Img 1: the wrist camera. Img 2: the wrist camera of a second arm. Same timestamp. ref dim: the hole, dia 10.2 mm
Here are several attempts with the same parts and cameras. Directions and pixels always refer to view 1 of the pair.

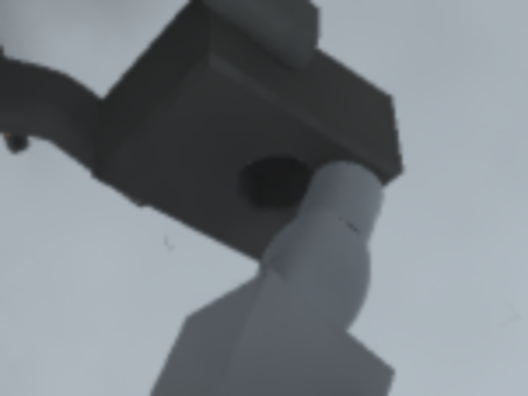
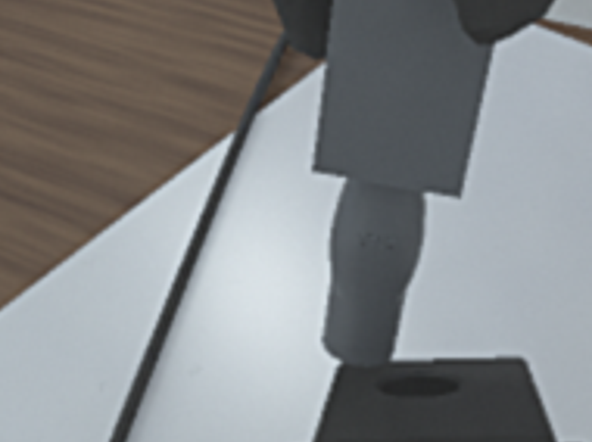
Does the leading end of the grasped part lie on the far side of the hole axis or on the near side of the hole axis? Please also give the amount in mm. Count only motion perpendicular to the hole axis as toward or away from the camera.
Near side, 2 mm
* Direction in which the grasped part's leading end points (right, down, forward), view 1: [0.34, -0.74, 0.58]
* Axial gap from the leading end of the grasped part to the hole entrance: 4 mm

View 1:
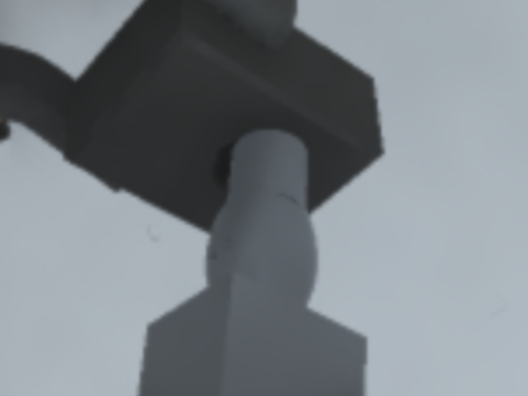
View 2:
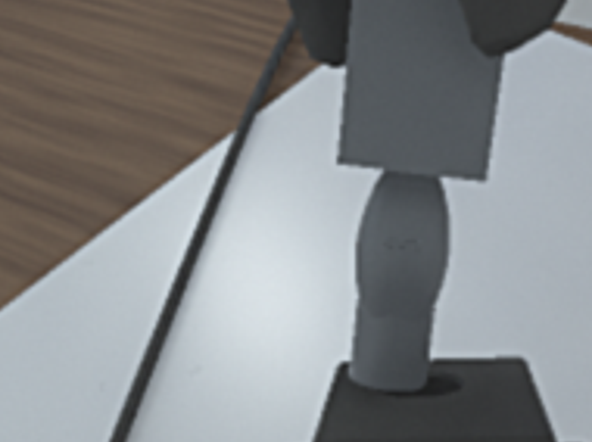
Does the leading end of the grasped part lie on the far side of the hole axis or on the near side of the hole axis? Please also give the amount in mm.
Near side, 3 mm
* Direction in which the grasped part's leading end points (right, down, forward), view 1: [0.09, -0.85, 0.52]
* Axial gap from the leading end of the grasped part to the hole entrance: 1 mm

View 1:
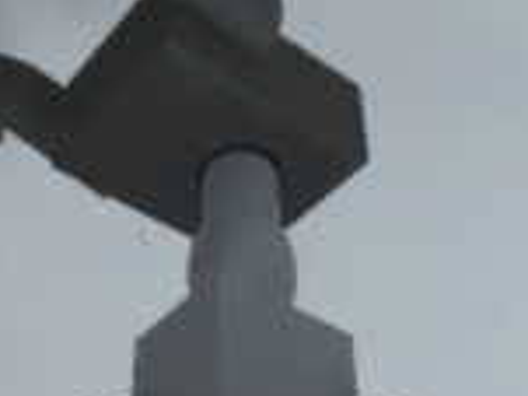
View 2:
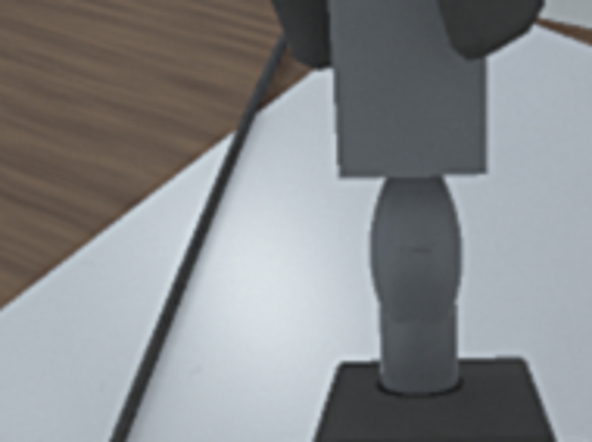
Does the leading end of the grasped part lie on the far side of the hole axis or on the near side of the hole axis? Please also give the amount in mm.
0 mm
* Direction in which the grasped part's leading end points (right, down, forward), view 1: [0.00, -0.78, 0.62]
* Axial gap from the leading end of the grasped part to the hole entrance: 0 mm

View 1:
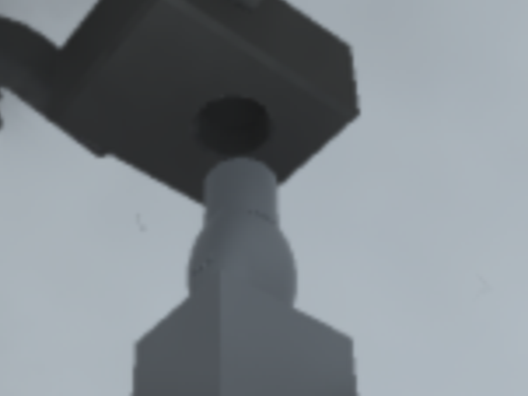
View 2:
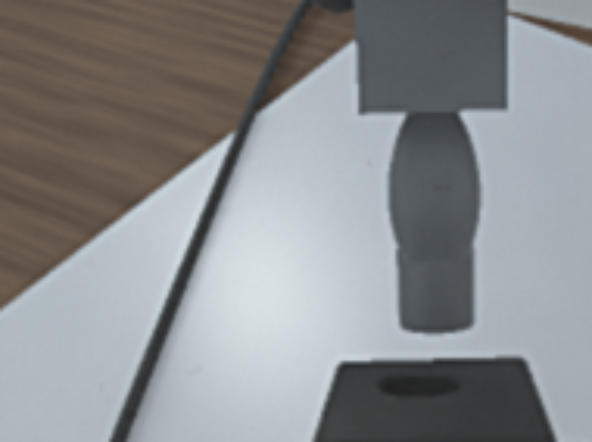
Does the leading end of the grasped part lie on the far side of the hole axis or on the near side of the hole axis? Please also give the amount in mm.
Far side, 4 mm
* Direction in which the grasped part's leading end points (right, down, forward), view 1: [0.01, -0.76, 0.65]
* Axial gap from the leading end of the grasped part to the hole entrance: 7 mm
